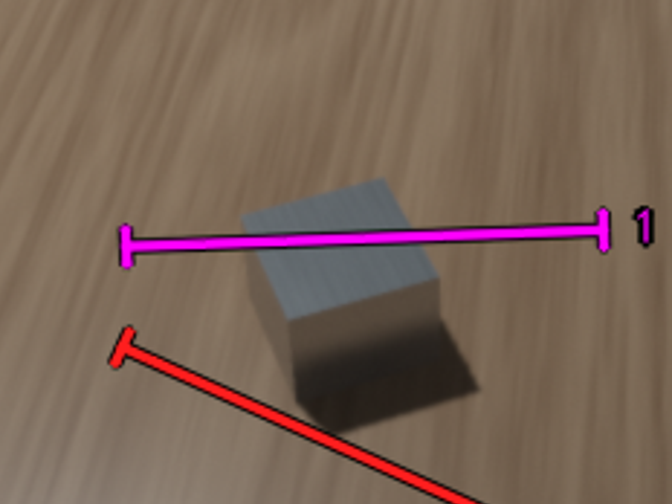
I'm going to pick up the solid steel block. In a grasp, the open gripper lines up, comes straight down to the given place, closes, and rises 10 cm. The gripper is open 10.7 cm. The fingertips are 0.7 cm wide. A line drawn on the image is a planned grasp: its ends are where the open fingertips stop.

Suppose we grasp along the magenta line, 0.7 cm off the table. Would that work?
No
